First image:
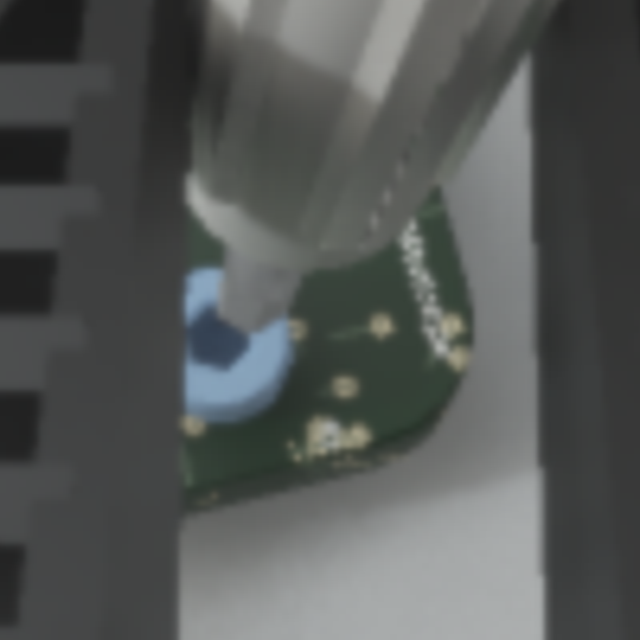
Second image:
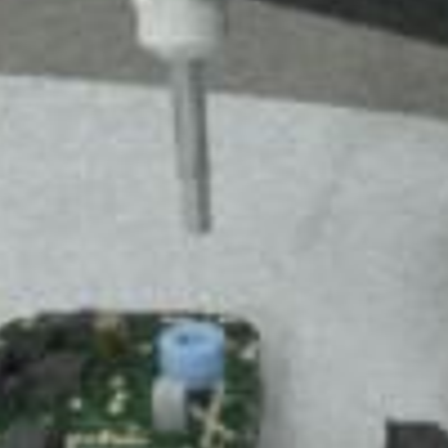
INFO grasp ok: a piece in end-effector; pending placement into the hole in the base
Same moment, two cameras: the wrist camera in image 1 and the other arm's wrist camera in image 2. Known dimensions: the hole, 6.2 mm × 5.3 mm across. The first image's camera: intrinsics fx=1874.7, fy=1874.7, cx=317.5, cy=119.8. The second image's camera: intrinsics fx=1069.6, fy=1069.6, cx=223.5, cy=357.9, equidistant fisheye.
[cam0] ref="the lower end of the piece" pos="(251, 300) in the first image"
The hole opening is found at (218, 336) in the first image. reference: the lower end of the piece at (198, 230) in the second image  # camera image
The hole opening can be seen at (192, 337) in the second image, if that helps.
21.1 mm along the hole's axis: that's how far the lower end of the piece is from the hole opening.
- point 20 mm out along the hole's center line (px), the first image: (209, 281)
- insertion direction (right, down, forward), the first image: [-0.01, 0.32, 0.95]
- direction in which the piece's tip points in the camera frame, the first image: [-0.12, 0.35, 0.93]
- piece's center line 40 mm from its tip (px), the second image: (182, 12)
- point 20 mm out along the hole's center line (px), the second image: (182, 242)
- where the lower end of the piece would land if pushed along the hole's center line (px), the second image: (206, 329)
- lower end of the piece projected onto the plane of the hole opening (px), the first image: (256, 355)
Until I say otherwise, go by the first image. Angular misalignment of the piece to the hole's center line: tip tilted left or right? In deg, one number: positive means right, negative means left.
-6
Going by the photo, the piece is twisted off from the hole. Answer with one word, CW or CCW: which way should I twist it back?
CCW
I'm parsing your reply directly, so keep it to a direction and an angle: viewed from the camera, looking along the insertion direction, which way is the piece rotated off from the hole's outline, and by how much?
clockwise 15°
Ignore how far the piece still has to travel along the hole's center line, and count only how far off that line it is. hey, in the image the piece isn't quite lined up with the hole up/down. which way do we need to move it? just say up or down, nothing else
up
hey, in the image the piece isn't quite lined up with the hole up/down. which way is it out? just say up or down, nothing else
down
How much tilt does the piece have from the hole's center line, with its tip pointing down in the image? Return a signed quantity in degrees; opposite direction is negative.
2
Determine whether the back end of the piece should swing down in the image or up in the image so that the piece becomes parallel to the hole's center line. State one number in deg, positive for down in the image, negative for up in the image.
2
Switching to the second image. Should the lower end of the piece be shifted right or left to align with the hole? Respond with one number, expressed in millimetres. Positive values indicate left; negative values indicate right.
3.0
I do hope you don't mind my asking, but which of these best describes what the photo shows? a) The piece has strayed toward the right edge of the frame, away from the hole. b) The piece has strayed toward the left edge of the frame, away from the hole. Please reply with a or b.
a
